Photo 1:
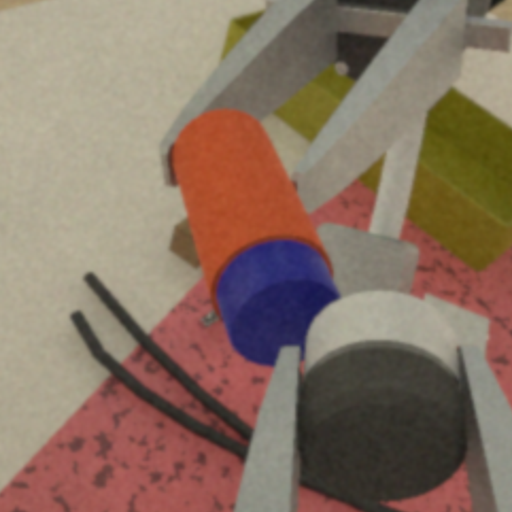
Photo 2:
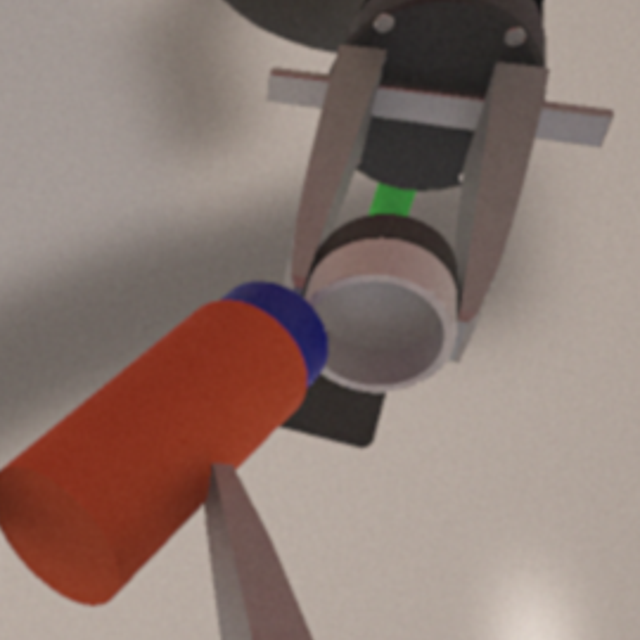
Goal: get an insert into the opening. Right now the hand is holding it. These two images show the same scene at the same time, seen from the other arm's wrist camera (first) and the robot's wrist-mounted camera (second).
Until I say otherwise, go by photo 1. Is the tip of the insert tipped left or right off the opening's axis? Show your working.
Tip at (287, 324)
50 mm back along its center line: (236, 190)
If it were straight, that would be at (307, 187)
The difference has a component of 69.7 px left
At about 4.05 px/mm, that's 69.7 / 4.05 = 17.2 mm
Its back end leans asin(17.2 / 50) = 20° that way, so its tip points right
=> right

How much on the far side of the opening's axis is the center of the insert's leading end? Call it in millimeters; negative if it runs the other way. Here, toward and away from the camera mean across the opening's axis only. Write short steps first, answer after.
Tip at (287, 324), opening at (380, 346)
Gap along the axis ≈ 4.0 mm
Pushed straight in, it lands at (285, 339)
Its miss has a component of 0.0 px towards the camera
Scale that way ≈ 3.81 px/mm
Offset = 0.0 / 3.81 = 0.0 mm
=> 0.0
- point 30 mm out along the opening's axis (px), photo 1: (380, 251)
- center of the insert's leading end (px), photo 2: (274, 332)
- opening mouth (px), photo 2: (373, 335)
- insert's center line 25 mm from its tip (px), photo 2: (204, 396)
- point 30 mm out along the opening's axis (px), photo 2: (359, 434)
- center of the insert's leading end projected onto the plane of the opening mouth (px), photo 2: (277, 321)

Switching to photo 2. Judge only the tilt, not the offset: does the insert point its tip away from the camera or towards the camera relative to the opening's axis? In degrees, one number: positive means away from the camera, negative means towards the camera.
0

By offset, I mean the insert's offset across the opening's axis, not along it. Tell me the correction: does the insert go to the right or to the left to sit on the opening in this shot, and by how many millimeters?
To the right, 18.1 millimeters

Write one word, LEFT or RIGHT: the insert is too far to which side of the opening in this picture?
LEFT
